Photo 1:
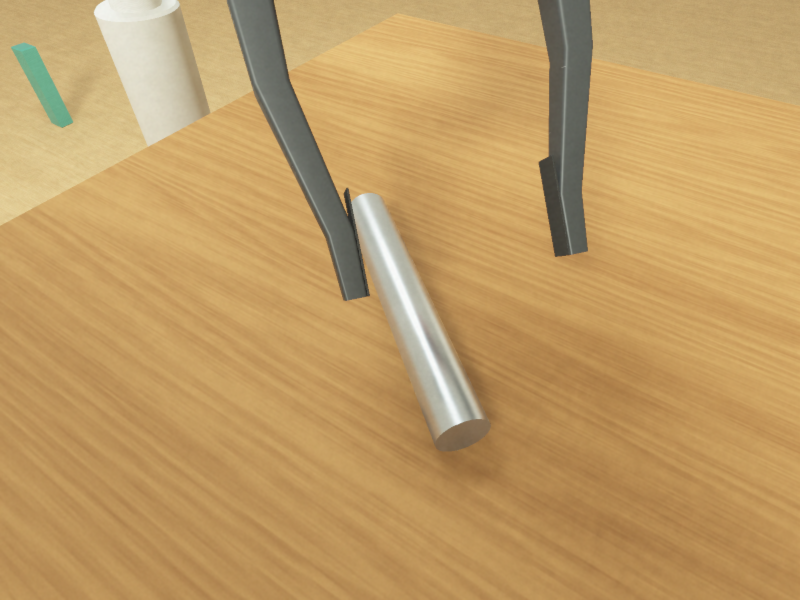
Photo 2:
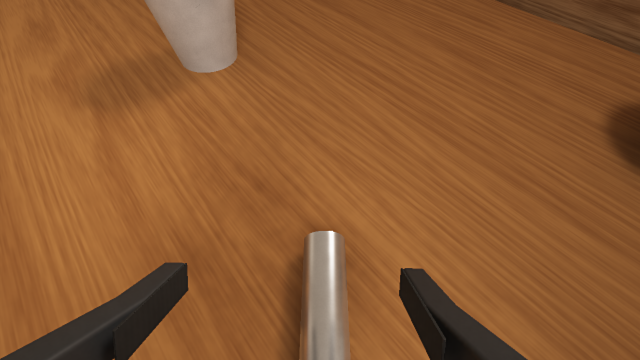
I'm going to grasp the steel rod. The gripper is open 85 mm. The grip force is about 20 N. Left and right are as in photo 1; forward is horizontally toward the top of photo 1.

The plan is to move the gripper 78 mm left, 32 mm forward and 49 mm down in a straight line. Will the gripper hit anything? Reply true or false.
true
